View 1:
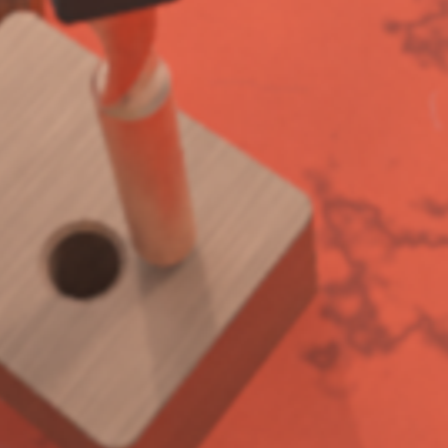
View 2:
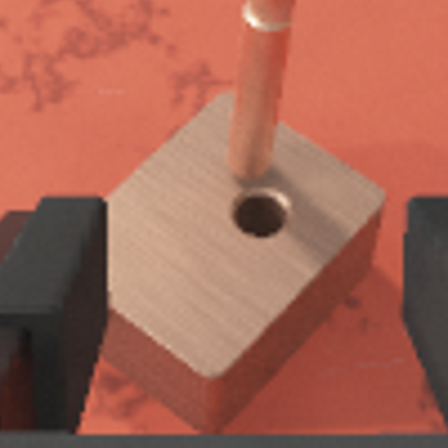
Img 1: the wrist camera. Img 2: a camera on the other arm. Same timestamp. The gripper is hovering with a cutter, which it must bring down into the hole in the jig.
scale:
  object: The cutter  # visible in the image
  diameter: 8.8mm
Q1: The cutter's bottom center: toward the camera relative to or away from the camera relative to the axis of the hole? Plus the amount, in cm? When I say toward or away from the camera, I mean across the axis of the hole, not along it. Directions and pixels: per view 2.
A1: Away, 1.07 cm
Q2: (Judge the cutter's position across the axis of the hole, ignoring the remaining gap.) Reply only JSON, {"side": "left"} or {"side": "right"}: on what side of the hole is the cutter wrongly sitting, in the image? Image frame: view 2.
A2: {"side": "left"}
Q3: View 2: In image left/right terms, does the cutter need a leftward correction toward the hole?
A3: No
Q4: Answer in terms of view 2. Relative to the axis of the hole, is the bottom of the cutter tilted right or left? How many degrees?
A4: Left, 2.2 deg
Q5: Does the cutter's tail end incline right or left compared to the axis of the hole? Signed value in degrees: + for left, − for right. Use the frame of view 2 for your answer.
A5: -2.2
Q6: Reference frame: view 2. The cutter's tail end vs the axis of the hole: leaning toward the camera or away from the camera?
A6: Away
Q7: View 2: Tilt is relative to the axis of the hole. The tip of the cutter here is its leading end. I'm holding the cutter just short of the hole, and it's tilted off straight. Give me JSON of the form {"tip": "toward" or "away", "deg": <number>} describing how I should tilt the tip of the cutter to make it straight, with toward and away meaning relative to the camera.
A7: {"tip": "away", "deg": 1.7}
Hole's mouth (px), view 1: (82, 261)
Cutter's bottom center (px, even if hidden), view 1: (163, 235)
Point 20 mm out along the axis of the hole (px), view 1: (57, 194)
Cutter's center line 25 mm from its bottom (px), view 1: (145, 154)
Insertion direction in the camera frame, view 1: [0.15, 0.58, 0.80]
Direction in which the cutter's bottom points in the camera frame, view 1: [0.12, 0.55, 0.83]
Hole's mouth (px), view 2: (261, 212)
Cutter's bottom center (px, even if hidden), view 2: (248, 163)
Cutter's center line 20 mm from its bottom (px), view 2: (257, 97)
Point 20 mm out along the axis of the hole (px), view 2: (267, 150)
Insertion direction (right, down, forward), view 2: [-0.03, 0.56, 0.83]
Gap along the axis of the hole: 0.12 cm
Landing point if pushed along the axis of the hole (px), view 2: (247, 166)
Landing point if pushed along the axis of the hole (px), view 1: (164, 239)
